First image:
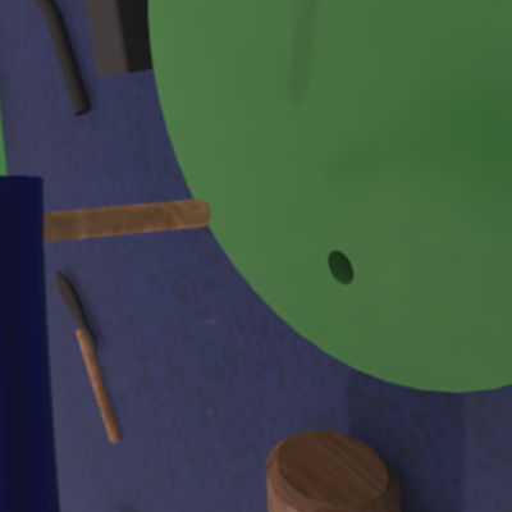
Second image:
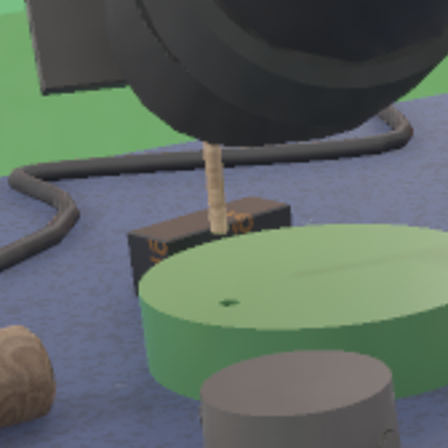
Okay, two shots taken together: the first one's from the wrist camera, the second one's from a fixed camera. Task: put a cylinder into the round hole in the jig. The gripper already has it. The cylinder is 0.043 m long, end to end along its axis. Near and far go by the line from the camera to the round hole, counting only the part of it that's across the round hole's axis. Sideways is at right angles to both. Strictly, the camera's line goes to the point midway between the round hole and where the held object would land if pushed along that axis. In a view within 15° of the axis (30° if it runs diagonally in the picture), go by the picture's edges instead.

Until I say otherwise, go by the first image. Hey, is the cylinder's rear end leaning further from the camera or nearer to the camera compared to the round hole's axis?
further

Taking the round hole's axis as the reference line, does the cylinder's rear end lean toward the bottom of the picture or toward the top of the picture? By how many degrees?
up, 9°

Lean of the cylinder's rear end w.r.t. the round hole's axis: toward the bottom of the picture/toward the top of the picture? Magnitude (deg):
up, 9°

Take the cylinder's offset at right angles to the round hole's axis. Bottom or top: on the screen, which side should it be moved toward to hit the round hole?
bottom

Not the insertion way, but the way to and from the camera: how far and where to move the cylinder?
8 mm closer to the camera

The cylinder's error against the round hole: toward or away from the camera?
Away
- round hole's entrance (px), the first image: (340, 267)
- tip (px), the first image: (206, 212)
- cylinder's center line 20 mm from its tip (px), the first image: (85, 223)
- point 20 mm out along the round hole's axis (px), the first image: (227, 305)
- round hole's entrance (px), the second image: (229, 302)
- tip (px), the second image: (219, 233)
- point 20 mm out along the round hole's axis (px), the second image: (220, 224)
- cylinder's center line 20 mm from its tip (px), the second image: (212, 152)
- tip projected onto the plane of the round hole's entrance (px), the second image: (225, 285)
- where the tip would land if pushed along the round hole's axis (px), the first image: (275, 193)

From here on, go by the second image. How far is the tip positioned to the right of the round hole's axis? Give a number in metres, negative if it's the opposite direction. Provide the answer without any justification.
0.000

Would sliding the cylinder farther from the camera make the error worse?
Yes

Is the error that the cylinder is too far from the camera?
Yes

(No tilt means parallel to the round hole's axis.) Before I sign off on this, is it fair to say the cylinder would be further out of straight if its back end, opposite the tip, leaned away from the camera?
Yes

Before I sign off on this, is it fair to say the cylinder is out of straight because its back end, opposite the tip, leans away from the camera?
Yes
